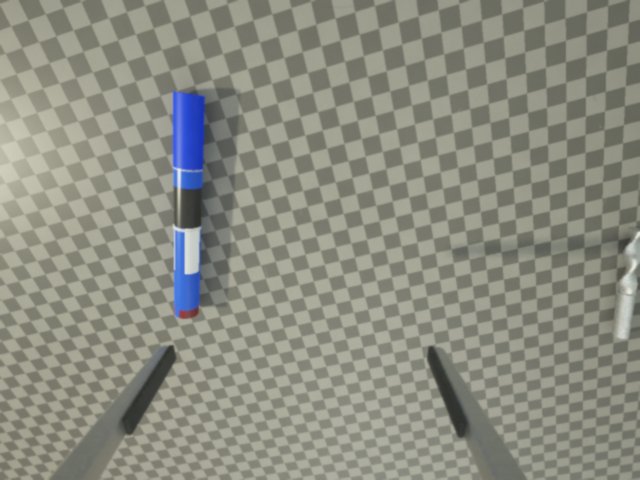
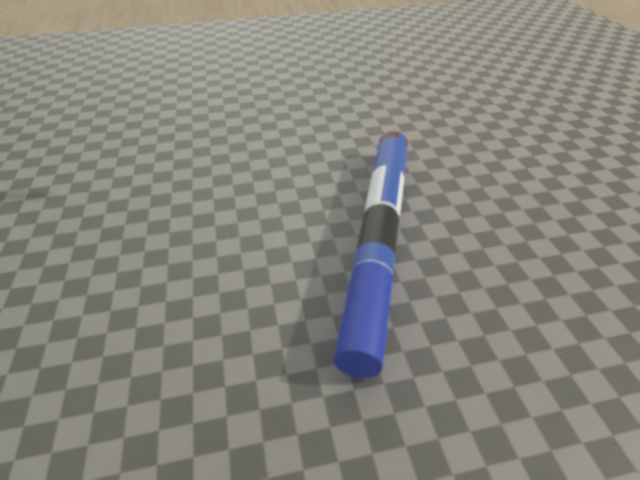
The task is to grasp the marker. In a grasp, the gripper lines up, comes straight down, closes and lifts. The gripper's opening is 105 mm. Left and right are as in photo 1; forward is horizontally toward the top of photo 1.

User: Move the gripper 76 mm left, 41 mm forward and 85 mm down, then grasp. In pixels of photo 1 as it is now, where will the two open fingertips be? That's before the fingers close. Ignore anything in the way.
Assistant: [98, 202] and [269, 202]

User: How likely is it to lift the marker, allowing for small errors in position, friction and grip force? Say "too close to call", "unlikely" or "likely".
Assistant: likely

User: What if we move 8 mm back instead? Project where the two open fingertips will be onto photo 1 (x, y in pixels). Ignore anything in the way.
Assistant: [178, 366] and [425, 367]

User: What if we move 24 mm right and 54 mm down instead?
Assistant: [255, 287] and [442, 288]

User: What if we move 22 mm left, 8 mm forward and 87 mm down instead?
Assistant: [195, 252] and [357, 252]

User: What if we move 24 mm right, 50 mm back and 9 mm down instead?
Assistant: [245, 421] and [458, 423]
